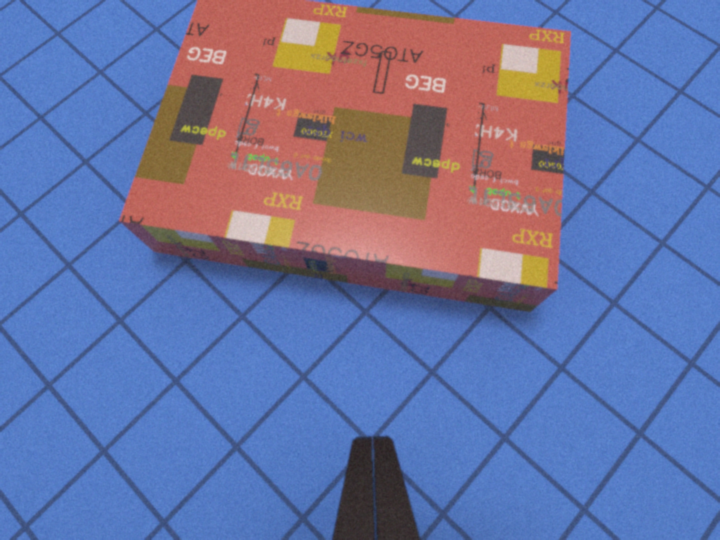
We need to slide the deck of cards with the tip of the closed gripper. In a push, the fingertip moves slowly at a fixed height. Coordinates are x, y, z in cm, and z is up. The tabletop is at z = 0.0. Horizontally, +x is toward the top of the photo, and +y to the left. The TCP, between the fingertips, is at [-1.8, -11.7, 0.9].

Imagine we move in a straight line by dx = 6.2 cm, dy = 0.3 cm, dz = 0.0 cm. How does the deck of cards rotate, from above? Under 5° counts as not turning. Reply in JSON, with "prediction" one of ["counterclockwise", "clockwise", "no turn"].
{"prediction": "no turn"}
